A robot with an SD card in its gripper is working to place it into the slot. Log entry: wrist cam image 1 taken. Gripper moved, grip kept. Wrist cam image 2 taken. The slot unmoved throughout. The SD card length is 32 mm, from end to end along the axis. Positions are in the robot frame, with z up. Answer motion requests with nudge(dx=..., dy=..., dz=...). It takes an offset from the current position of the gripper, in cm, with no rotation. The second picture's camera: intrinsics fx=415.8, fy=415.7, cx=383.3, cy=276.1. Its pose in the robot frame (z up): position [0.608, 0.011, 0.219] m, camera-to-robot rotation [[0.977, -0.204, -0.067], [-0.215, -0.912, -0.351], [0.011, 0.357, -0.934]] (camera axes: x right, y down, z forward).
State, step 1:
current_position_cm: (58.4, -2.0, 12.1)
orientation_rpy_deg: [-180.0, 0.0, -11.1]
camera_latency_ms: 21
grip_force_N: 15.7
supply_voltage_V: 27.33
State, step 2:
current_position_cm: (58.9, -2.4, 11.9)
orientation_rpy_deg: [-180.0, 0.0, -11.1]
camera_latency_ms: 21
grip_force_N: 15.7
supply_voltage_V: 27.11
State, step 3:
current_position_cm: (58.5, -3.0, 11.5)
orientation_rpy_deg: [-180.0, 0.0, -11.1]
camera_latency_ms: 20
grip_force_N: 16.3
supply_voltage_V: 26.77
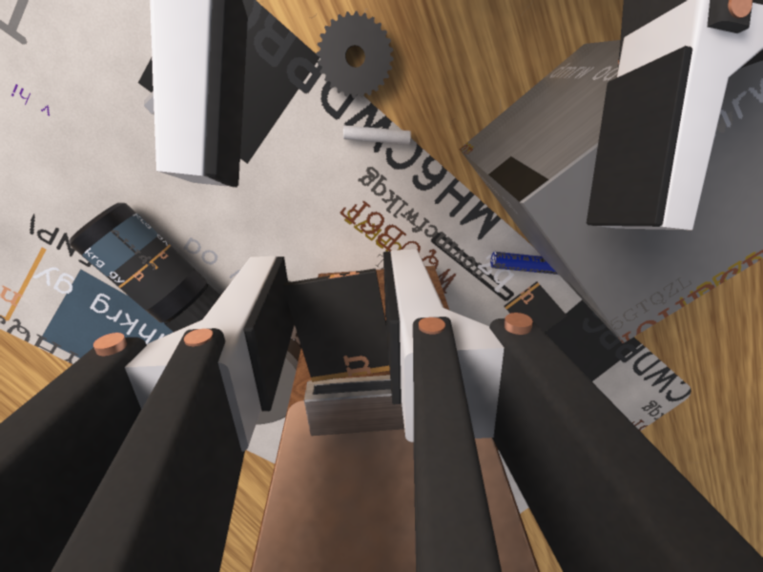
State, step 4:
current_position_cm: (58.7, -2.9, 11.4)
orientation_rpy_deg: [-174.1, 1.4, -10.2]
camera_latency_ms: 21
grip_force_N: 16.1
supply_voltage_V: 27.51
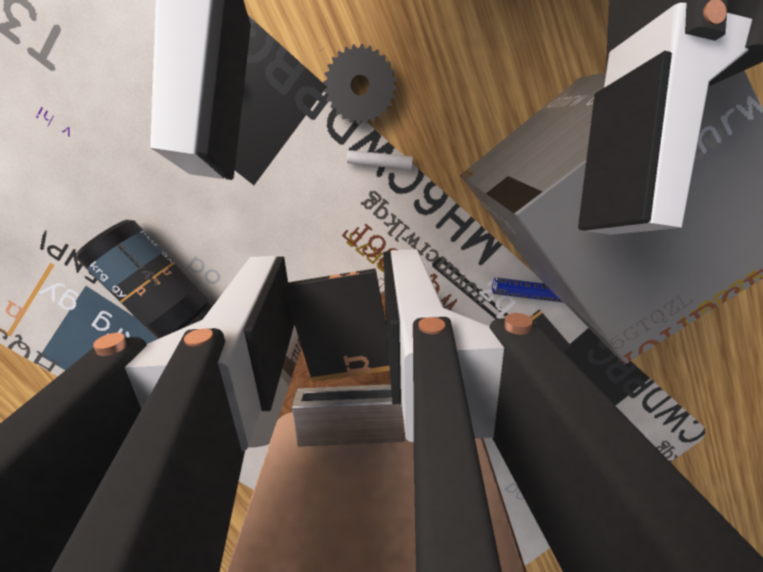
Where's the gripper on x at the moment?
58.7 cm
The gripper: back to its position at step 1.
nudge(dx=-0.3, dy=0.9, dz=0.7)
